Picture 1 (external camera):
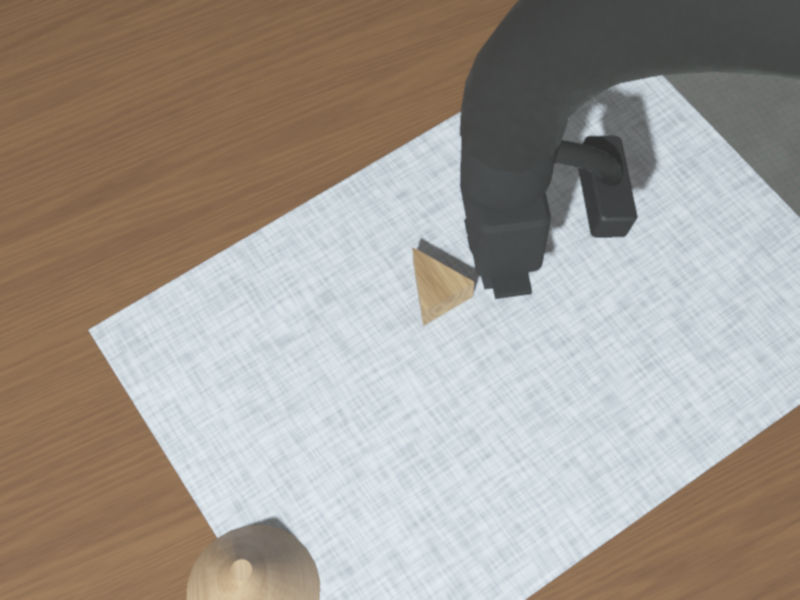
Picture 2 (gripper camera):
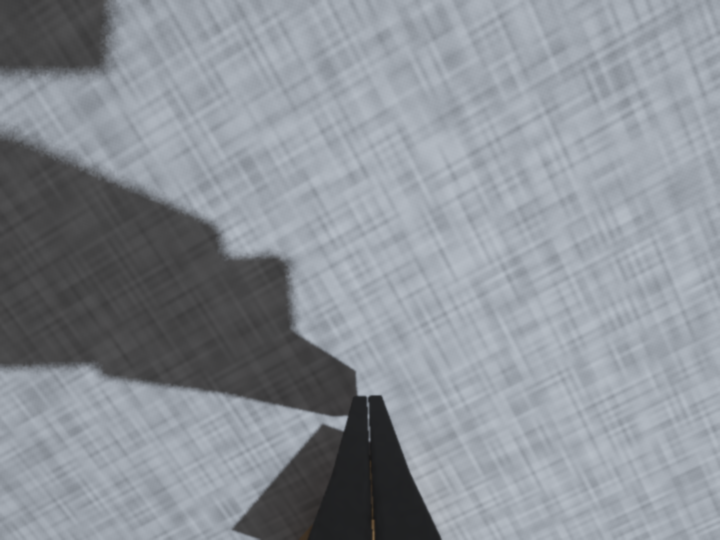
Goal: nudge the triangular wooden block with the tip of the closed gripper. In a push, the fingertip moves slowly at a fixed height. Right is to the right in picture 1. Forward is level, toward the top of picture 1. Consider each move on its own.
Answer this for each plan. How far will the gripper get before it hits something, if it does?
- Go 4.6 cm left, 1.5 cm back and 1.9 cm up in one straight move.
About 0.7 cm
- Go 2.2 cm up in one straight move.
All the way
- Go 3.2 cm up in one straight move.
All the way
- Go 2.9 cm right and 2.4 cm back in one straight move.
All the way
